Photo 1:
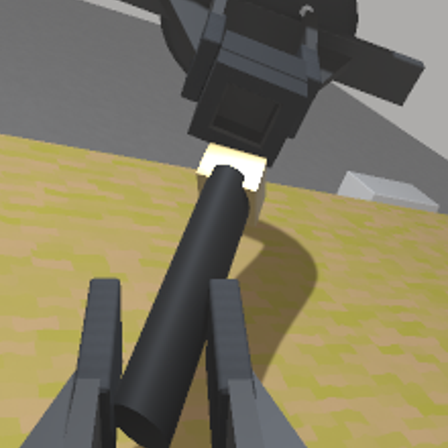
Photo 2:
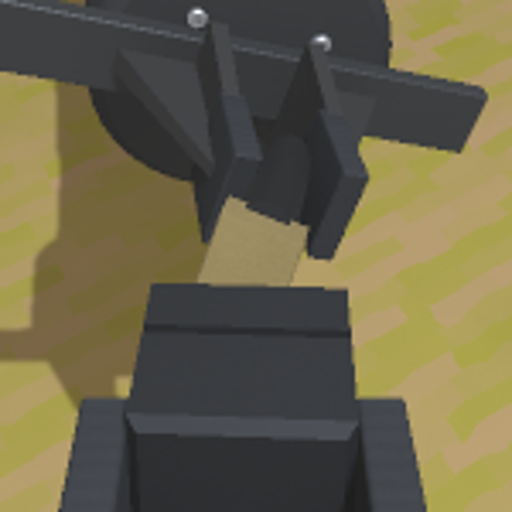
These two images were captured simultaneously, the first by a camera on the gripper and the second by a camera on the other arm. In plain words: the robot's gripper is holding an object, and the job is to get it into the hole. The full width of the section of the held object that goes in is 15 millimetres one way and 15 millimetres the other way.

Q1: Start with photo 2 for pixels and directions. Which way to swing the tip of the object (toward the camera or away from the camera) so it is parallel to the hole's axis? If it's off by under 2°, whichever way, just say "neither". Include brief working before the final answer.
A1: Tip at (246, 271)
50 mm back along its center line: (277, 189)
If it were straight, that would be at (256, 117)
The difference has a component of 63.6 px away from the camera
At about 3.96 px/mm, that's 63.6 / 3.96 = 16.1 mm
Its rear end leans asin(16.1 / 50) = 19° that way, so its tip points toward the camera
Answer: Away

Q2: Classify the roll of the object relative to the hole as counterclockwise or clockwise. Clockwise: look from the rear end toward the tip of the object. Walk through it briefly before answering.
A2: Across its tip, its midline runs from (207, 254) to (287, 287)
Matched to the hole, that would run from (204, 267) to (289, 274)
So it's rolled about 18° counterclockwise
Answer: Counterclockwise

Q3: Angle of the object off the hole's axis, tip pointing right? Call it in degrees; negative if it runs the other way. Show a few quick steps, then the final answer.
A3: Tip at (246, 271)
50 mm back along its center line: (277, 189)
If it were straight, that would be at (256, 117)
The difference has a component of 25.4 px right
At about 4.59 px/mm, that's 25.4 / 4.59 = 5.5 mm
Its rear end leans asin(5.5 / 50) = 6° that way, so its tip points left
Answer: -6

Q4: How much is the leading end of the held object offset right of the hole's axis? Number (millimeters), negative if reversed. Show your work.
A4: Tip at (246, 271), hole at (248, 362)
Gap along the axis ≈ 21.7 mm
Pushed straight in, it lands at (241, 370)
Its miss has a component of 7.2 px left
Scale that way ≈ 6.92 px/mm
Offset = 7.2 / 6.92 = 1.0 mm
Answer: -1.0

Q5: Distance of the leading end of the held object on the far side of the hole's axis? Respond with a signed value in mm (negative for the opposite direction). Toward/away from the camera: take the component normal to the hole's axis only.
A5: 1.7
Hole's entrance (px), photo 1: (244, 116)
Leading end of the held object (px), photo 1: (238, 167)
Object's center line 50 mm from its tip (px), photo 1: (161, 370)
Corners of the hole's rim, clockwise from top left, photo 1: (229, 85), (279, 105), (259, 146), (211, 126)
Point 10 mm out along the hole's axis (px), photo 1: (241, 135)
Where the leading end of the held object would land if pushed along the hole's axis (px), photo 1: (246, 121)
